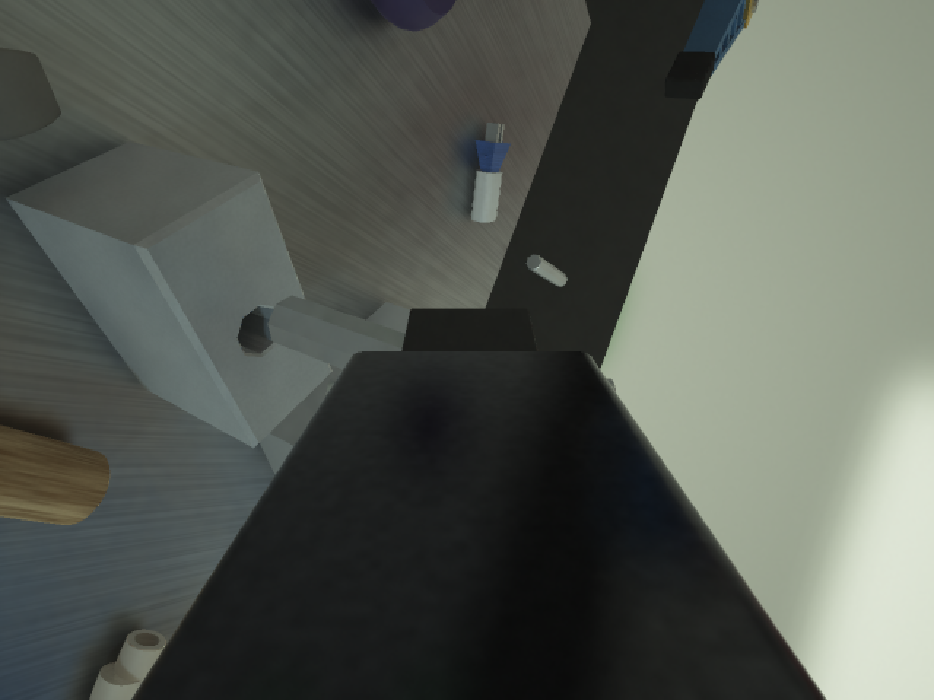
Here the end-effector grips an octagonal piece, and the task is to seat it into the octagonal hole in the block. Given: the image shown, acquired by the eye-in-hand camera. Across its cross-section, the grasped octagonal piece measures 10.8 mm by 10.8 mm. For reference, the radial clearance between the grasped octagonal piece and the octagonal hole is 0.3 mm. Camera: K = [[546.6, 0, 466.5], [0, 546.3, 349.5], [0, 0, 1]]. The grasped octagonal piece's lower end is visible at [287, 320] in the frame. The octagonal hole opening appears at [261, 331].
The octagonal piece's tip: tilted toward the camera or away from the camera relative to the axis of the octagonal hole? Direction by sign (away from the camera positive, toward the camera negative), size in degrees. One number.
1
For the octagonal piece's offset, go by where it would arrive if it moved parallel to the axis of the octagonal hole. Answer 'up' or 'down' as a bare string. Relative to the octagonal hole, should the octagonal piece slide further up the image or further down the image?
down
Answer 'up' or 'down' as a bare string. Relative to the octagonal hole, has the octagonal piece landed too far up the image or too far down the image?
up
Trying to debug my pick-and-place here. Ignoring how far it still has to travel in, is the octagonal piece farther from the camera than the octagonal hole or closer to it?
Closer
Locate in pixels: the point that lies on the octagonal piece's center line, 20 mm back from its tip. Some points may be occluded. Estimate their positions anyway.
[356, 346]
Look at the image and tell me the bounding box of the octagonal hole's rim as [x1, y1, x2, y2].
[240, 307, 280, 354]
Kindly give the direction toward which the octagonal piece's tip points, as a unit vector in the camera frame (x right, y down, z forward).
[-0.85, -0.28, 0.44]
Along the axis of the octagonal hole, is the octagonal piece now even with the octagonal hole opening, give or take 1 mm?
No
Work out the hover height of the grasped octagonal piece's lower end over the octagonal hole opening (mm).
12.0 mm
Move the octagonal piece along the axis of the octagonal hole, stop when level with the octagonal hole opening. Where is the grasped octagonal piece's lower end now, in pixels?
[249, 305]
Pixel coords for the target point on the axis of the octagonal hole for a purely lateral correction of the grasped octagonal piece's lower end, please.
[297, 346]
